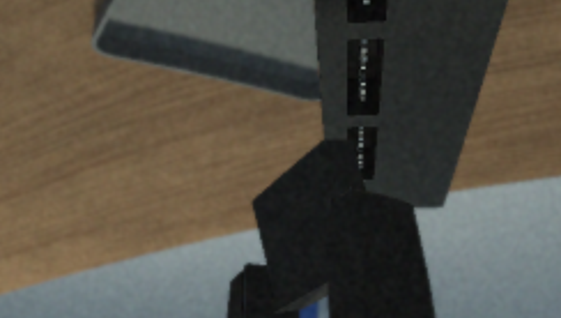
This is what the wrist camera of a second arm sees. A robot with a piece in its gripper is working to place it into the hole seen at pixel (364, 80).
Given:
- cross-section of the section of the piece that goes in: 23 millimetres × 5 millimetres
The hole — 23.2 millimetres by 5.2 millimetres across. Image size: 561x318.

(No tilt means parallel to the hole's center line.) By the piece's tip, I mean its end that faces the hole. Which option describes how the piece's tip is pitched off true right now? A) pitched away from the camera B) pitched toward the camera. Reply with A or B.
B
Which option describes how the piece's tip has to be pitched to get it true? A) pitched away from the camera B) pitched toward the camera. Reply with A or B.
A
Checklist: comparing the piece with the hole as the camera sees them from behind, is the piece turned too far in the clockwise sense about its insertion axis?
Yes
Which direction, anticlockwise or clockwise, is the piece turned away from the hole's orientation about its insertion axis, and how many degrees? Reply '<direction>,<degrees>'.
clockwise,31
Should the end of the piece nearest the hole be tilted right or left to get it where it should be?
right
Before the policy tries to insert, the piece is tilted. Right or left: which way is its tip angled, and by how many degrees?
Left, 10 degrees
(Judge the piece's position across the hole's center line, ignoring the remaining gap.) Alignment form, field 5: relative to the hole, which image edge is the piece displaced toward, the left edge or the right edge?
Left edge
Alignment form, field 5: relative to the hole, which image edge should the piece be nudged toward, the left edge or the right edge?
Right edge
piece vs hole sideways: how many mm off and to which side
11 mm, left
